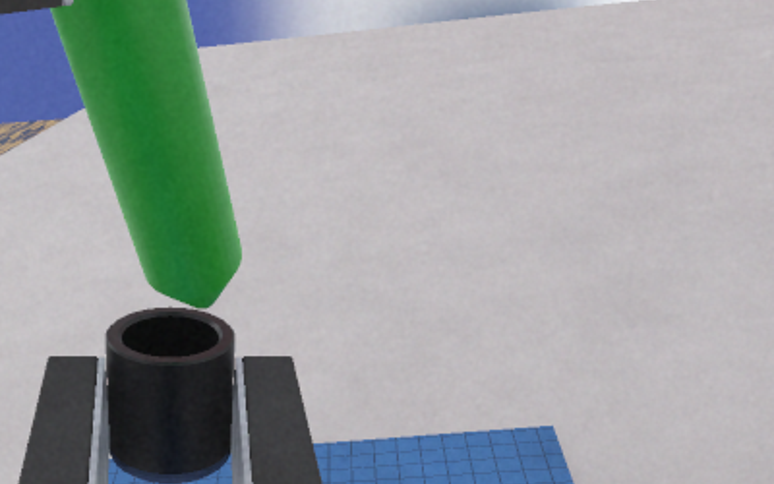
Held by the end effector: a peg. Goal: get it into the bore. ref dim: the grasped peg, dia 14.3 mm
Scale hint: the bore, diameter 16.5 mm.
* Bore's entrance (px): (170, 333)
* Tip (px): (203, 299)
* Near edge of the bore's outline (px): (169, 355)
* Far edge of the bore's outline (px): (171, 312)
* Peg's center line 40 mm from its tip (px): (138, 70)
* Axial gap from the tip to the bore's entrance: 1.27 cm
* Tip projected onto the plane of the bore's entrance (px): (202, 374)
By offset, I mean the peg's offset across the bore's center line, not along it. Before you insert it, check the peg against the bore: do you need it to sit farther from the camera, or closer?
Farther
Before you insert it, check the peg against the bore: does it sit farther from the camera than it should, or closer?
Closer
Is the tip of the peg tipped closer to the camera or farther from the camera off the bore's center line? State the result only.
Farther
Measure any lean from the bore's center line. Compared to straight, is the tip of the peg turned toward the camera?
No
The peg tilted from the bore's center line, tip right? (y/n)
Yes
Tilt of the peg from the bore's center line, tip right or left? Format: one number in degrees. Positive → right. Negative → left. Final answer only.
12
